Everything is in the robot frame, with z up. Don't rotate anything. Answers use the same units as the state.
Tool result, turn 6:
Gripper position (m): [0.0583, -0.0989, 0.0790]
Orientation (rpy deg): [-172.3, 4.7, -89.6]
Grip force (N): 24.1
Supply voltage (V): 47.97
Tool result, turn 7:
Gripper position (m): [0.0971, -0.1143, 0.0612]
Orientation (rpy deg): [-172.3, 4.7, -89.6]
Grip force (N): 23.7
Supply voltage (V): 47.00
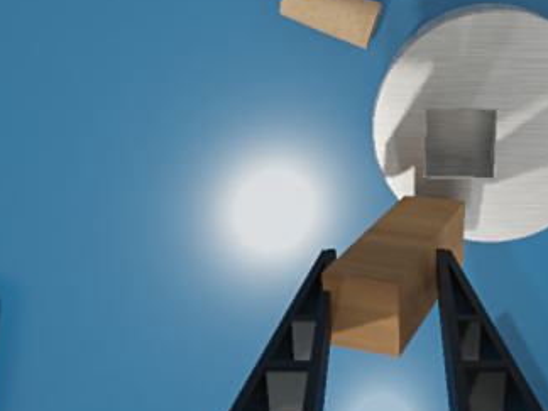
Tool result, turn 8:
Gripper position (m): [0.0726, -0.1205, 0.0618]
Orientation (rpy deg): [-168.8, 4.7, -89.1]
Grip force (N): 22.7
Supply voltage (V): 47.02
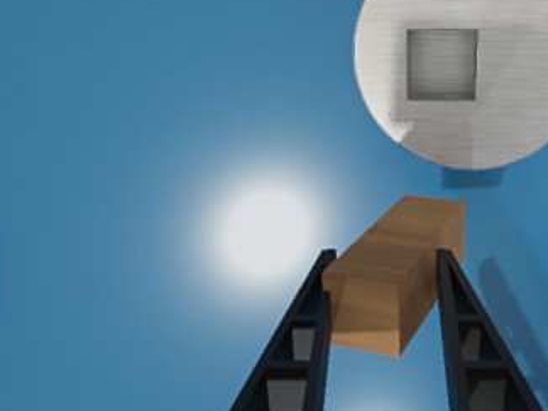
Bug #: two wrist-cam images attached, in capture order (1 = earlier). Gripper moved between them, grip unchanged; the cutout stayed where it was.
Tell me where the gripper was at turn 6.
[0.0583, -0.0989, 0.0790]
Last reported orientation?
[-168.8, 4.7, -89.1]
